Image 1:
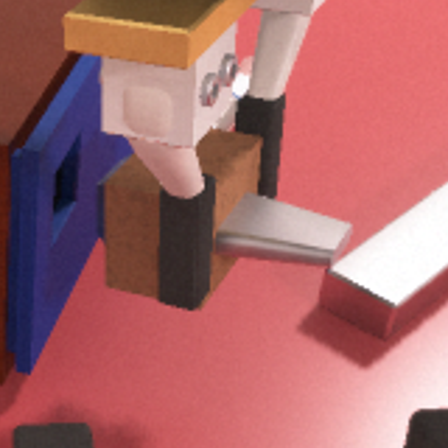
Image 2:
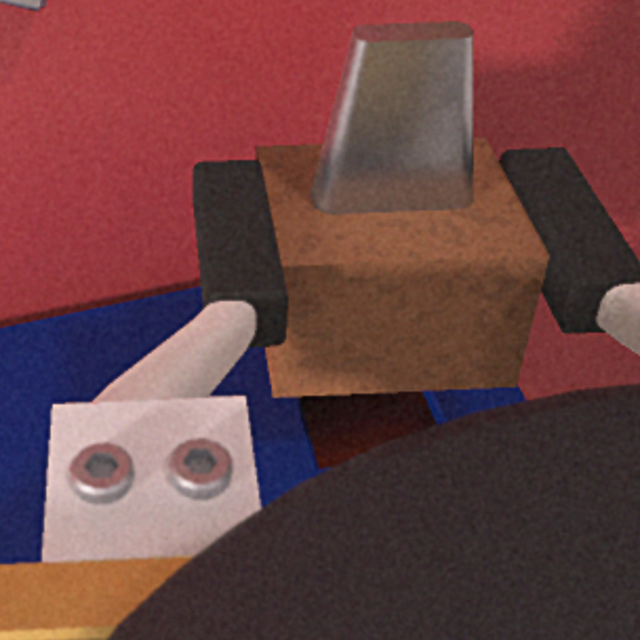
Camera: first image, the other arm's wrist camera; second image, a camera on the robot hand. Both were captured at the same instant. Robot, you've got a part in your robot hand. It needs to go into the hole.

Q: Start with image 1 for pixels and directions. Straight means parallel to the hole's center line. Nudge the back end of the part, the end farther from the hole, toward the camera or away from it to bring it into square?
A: Away from it
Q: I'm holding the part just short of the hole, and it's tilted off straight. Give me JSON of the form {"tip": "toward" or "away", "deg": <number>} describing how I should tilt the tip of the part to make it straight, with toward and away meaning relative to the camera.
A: {"tip": "toward", "deg": 11}
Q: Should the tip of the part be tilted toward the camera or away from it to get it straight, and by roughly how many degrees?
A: Toward the camera, 11°
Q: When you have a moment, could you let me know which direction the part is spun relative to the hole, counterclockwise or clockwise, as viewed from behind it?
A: Clockwise
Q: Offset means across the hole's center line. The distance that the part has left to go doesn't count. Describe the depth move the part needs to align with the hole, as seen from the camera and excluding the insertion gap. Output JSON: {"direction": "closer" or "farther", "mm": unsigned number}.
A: {"direction": "farther", "mm": 1.5}
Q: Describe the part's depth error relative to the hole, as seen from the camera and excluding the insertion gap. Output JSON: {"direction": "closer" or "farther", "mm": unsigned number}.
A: {"direction": "closer", "mm": 1.5}
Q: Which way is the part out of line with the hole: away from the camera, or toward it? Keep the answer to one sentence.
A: It is out of line toward the camera.
